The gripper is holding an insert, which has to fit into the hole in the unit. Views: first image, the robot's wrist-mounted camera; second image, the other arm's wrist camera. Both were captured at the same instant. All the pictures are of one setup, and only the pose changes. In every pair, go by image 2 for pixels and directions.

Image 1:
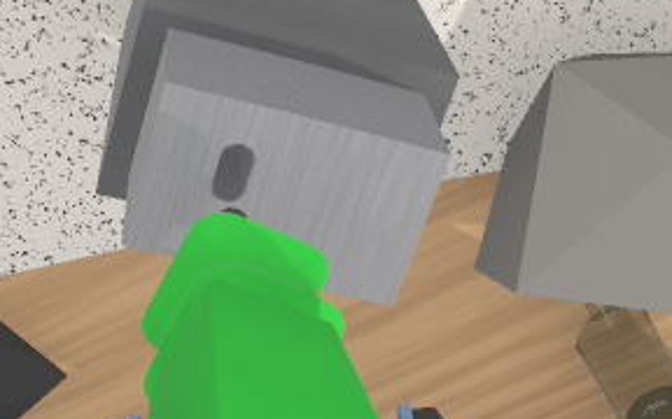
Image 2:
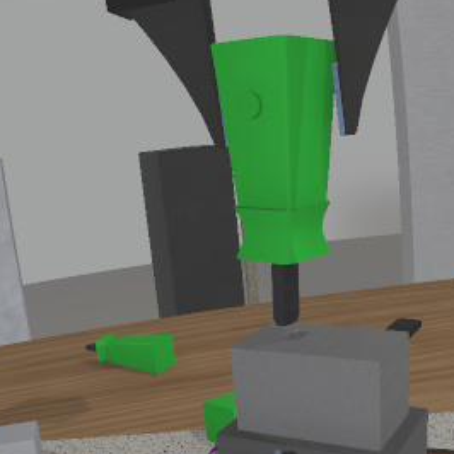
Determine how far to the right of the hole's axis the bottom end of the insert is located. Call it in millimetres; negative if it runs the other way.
-2.3

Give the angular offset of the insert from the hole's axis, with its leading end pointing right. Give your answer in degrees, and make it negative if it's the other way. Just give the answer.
-2.5

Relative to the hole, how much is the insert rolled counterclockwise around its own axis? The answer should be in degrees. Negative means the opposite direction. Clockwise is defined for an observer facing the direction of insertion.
-11.2

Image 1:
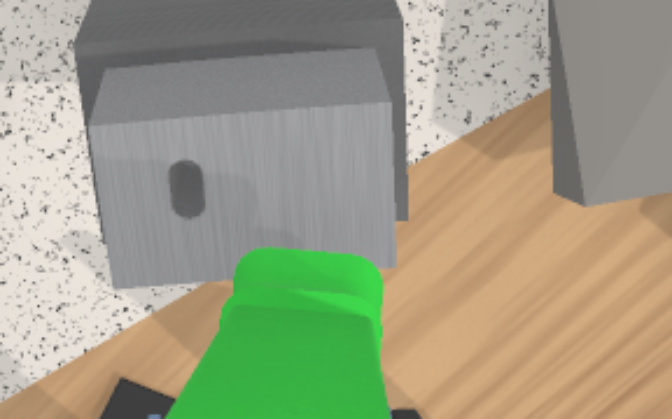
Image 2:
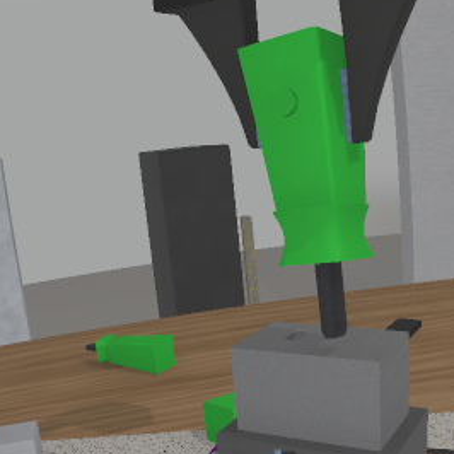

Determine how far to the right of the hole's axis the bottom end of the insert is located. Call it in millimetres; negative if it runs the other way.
10.1

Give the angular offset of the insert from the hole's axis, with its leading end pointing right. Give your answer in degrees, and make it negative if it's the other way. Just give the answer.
2.3

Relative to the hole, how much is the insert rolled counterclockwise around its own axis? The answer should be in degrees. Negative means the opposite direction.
-7.2

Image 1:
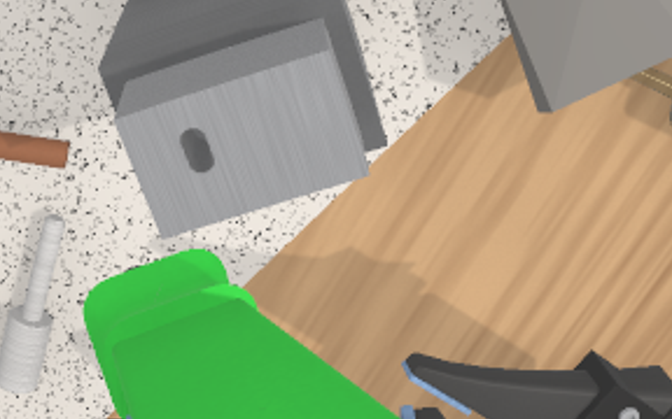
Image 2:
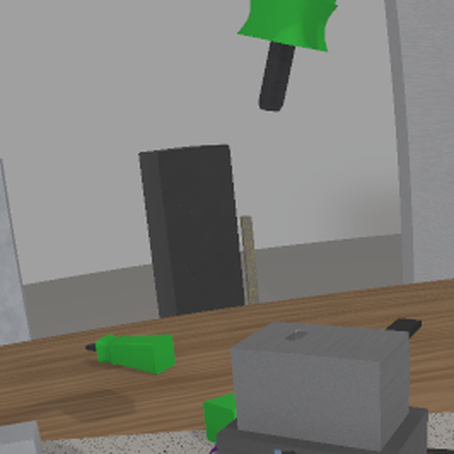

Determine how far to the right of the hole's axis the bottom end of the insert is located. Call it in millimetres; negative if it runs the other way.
-2.1

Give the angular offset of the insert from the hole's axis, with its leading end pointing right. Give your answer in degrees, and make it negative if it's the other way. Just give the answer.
-16.6

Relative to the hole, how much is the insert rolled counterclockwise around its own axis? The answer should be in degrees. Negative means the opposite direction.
-5.2

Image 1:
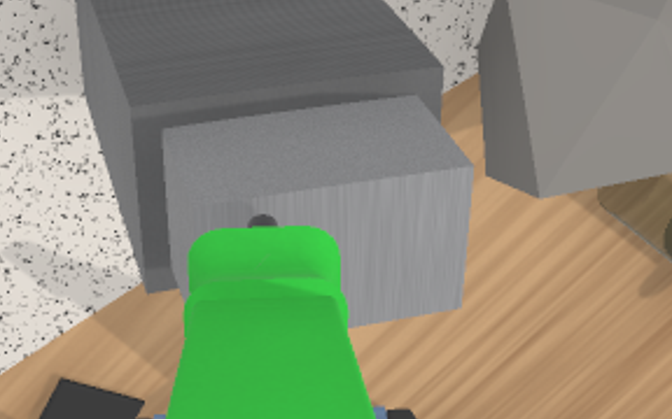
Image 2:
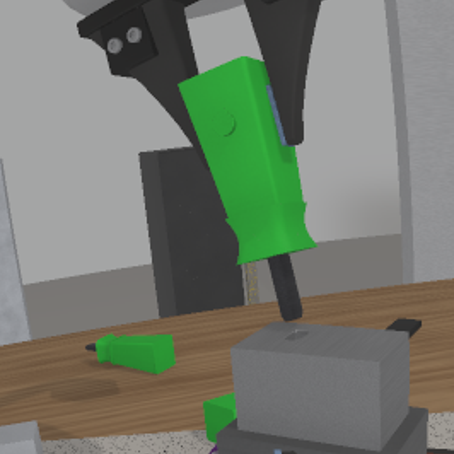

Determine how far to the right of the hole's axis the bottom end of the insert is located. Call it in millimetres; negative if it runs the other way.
-0.5

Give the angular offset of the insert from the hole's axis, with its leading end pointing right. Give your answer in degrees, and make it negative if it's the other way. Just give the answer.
9.4

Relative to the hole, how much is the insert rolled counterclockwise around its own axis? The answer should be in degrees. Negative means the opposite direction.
-0.2
